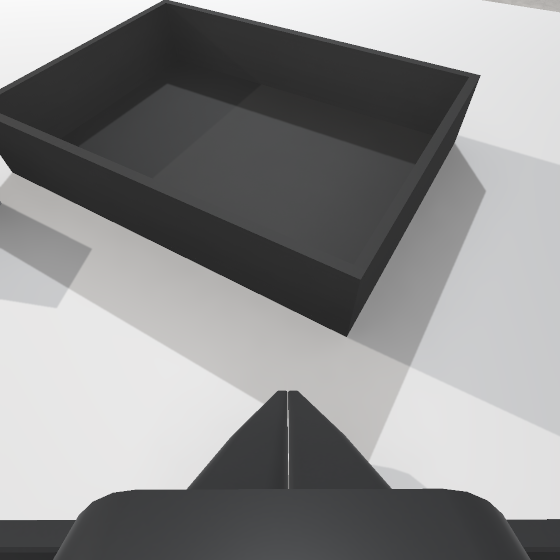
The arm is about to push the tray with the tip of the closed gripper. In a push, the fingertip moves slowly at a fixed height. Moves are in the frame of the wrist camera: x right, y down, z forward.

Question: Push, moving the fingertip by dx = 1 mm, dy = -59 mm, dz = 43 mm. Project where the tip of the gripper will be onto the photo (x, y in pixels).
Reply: [287, 229]

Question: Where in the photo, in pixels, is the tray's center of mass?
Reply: [235, 139]

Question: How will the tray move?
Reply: It slides, and turns counterclockwise by about 10° (seen from above).

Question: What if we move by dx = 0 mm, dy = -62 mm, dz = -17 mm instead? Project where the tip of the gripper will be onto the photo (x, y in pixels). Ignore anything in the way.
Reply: [289, 186]

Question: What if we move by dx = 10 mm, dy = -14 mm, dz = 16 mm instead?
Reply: [315, 355]

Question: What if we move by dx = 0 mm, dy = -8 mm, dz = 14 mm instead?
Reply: [287, 374]

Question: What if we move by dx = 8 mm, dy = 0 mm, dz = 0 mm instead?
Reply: [314, 413]
